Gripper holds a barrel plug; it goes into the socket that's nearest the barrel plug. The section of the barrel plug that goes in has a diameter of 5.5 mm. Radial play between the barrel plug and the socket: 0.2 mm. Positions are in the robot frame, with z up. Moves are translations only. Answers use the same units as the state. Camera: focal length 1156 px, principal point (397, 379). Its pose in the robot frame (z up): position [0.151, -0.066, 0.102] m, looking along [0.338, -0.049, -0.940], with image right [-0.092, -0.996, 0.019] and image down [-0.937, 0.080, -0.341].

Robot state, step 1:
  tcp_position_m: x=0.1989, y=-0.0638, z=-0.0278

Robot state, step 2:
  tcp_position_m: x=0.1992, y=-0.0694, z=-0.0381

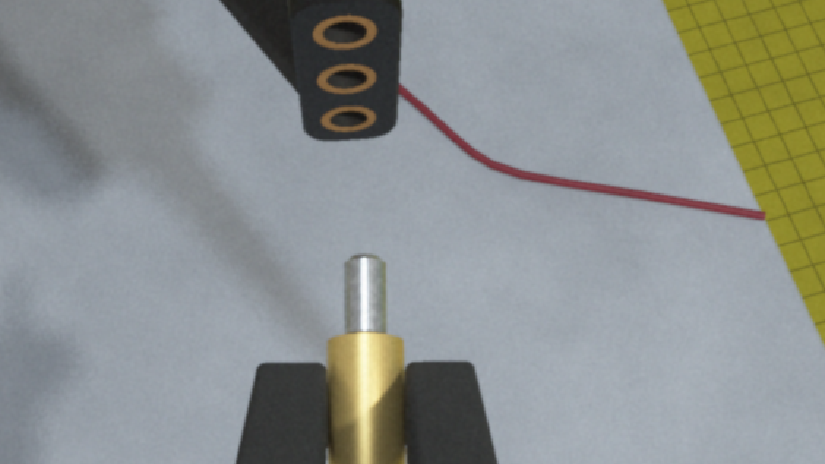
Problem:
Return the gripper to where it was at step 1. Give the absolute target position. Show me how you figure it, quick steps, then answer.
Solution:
Now at x=0.1992, y=-0.0694, z=-0.0381
Move by x=-0.0003, y=0.0056, z=0.0103
x: 0.1992 - 0.0003 = 0.1989
y: -0.0694 + 0.0056 = -0.0638
z: -0.0381 + 0.0103 = -0.0278
Answer: x=0.1989, y=-0.0638, z=-0.0278
